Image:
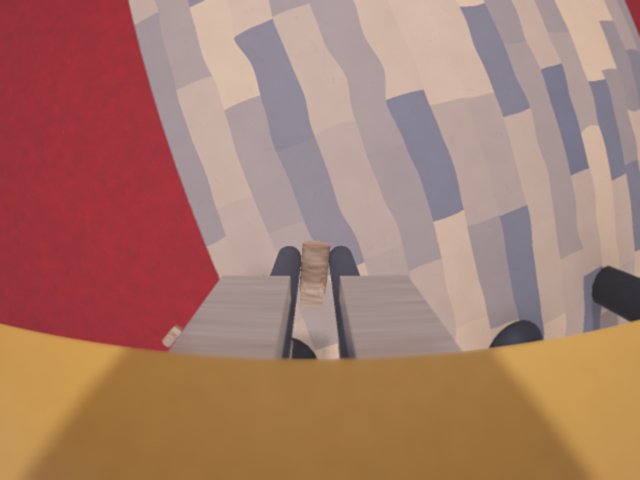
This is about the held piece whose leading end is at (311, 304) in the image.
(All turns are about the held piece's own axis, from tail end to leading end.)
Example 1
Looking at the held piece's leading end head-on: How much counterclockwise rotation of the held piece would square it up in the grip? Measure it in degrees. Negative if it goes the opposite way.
-4
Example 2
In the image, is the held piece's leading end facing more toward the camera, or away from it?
Away
